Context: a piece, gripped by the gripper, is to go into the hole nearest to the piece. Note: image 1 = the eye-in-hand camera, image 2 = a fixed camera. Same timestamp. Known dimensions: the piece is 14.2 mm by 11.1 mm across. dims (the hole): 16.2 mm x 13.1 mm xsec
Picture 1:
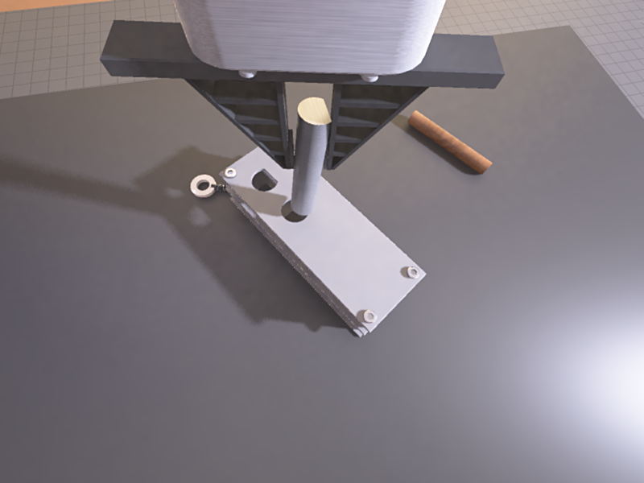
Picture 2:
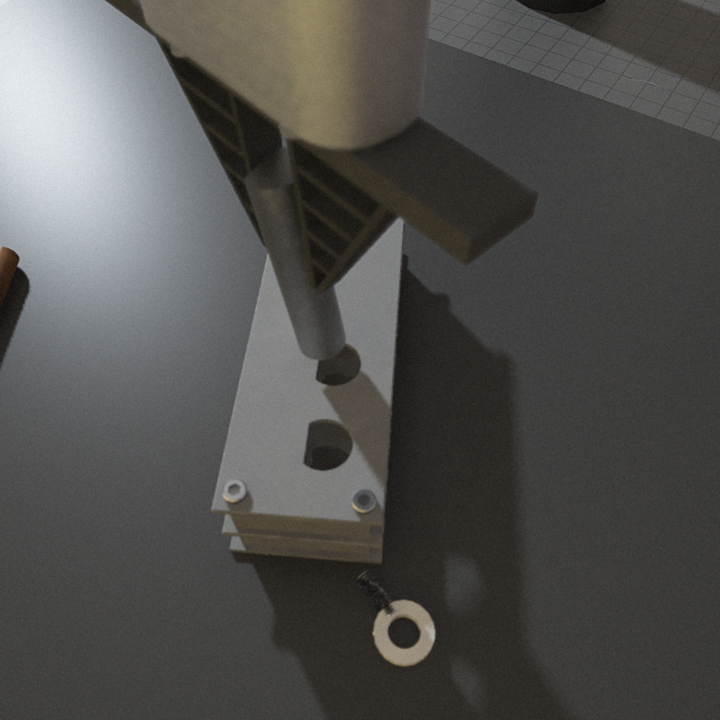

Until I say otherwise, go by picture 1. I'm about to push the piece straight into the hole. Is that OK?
Not yet. Swing the piece's top 5° to the left and 4° toward the viewer, pivoting on its tip. Twist it 29° anticlockwise, as seen from its top. Move the piece 5.0 mm to the left. Then push it straight in.
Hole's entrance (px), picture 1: (295,209)
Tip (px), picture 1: (303,204)
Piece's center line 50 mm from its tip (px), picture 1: (313,137)
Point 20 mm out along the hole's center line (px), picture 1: (293,191)
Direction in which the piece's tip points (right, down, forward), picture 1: [-0.14, 0.43, 0.89]
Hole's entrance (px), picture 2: (334,363)
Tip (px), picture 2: (322,340)
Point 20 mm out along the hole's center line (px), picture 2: (331,322)
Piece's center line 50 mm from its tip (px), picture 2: (286,213)
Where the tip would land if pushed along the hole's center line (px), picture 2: (323,353)
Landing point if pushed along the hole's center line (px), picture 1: (303,209)
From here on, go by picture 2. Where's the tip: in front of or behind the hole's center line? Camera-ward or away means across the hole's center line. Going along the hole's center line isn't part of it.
Behind
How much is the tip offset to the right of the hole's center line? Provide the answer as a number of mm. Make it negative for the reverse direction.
-3.1
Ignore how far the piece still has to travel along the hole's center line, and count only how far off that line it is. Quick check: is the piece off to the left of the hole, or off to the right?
It's off to the left.
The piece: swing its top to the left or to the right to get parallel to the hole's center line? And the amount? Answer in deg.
Right, 7°
